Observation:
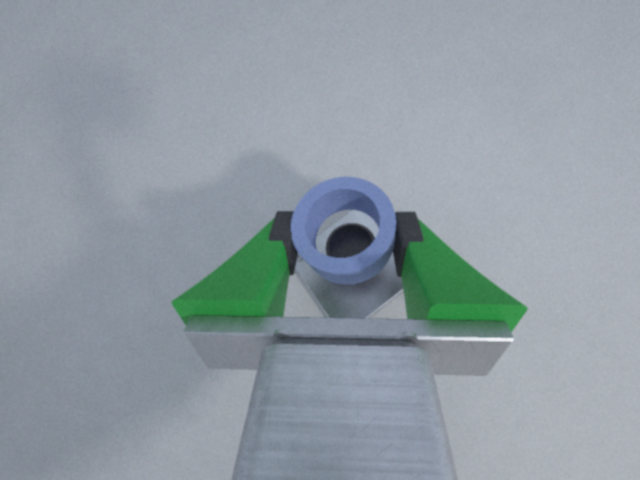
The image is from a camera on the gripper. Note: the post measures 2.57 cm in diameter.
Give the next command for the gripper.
It's lined up and straight, so slide it straight on.
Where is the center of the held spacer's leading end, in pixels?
(347, 239)
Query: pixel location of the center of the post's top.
(350, 245)
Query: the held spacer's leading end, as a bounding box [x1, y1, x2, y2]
[303, 198, 394, 284]
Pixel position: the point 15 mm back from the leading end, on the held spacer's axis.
(343, 226)
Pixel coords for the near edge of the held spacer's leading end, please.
(362, 281)
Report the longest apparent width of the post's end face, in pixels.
44 px
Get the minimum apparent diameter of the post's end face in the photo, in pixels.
41 px
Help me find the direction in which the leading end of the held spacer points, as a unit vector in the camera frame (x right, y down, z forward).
[0.17, 0.37, 0.91]
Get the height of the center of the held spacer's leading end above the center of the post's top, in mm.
11.3 mm
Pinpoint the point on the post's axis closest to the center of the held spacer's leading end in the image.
(347, 236)
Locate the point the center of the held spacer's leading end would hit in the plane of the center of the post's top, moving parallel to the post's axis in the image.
(350, 247)
